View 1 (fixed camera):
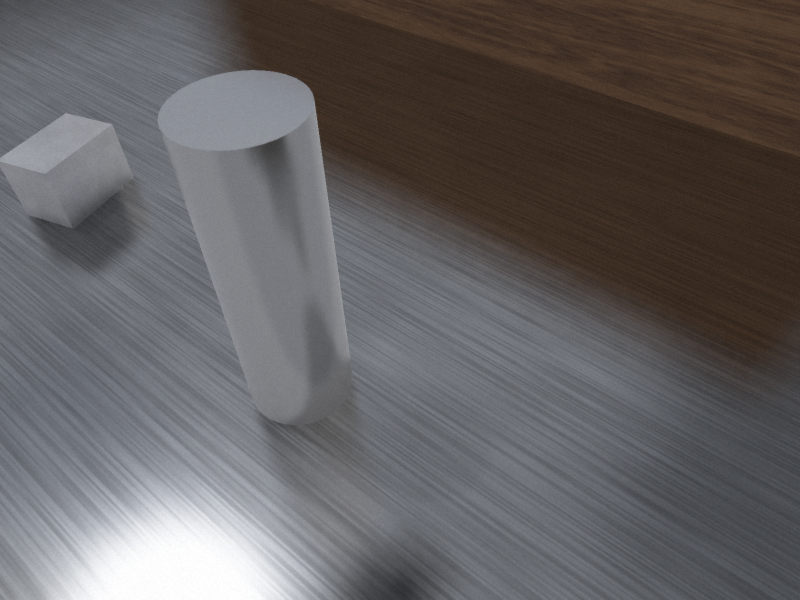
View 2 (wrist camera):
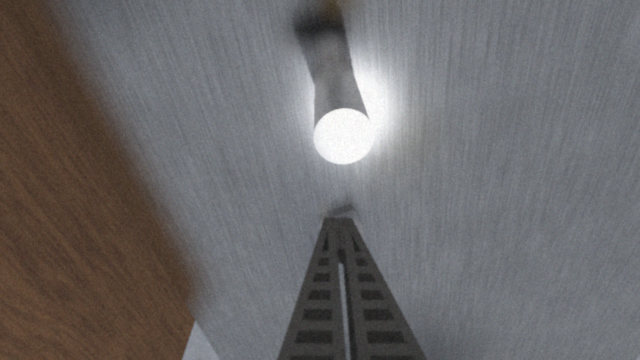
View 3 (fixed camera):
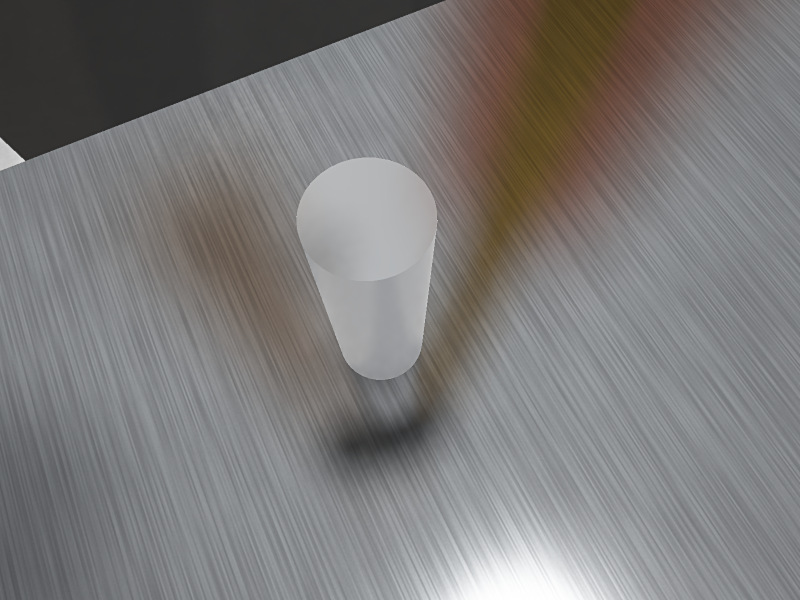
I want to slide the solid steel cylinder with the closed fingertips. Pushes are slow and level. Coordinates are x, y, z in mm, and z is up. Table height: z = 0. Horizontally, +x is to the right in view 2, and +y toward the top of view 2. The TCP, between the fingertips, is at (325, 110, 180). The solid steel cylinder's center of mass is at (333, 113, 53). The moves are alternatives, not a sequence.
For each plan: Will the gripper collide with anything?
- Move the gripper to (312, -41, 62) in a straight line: No.
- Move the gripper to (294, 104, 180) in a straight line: No.
